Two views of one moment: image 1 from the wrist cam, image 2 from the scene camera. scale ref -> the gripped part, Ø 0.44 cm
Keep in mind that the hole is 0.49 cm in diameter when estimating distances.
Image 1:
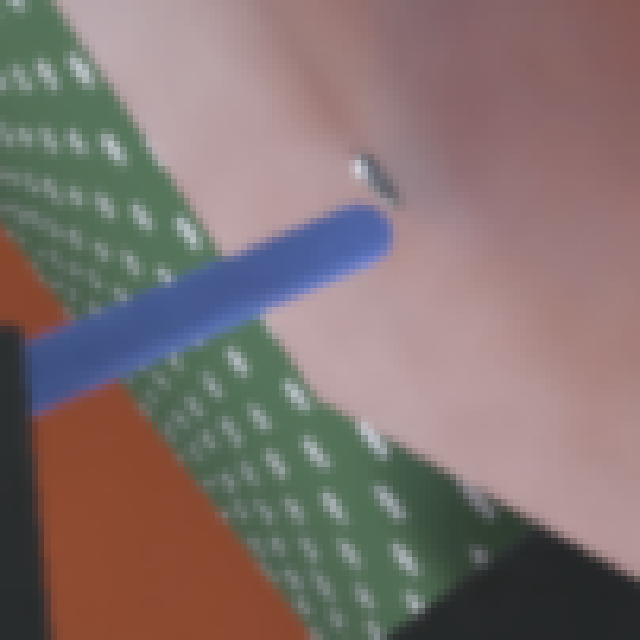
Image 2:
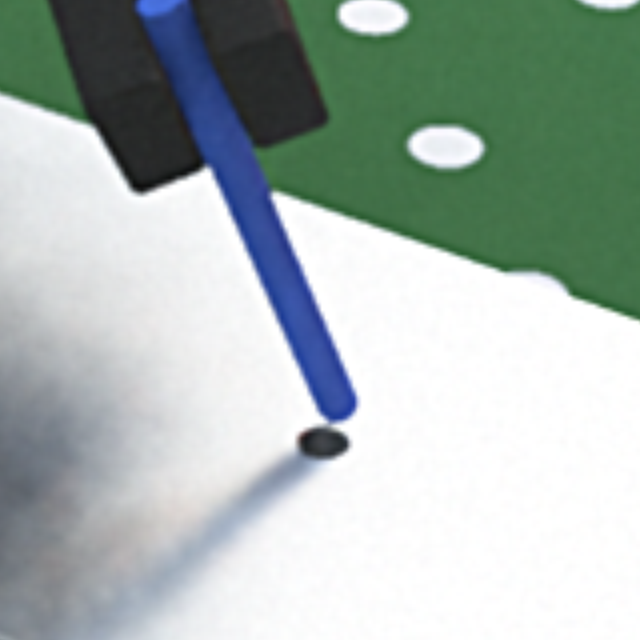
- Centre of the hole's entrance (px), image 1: (376, 179)
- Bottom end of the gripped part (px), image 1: (384, 223)
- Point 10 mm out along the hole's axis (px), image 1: (262, 258)
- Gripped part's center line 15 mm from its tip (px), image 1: (211, 299)
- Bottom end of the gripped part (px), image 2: (343, 417)
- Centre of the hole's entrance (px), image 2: (323, 442)
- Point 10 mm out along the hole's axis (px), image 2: (328, 357)
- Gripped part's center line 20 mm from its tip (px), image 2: (276, 264)
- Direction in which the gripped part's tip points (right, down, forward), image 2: [0.38, 0.76, 0.52]
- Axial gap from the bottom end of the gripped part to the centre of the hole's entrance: 1.1 mm
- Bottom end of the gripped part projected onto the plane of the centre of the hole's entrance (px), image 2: (343, 427)
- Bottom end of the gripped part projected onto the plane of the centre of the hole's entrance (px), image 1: (397, 214)
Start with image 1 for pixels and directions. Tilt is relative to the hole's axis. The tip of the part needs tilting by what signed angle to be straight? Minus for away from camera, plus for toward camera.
+19°
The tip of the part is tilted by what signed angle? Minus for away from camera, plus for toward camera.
-19°
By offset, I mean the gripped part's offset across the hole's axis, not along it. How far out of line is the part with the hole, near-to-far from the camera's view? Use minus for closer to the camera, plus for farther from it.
+1.2 mm
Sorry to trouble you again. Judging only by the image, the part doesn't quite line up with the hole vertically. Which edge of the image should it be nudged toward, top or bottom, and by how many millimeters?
Top, 2.8 mm
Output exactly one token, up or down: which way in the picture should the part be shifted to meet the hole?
up
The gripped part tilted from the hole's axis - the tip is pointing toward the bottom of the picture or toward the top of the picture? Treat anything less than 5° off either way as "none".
Down
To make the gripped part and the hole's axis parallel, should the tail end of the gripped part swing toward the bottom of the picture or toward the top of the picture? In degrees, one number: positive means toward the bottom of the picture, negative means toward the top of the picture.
10
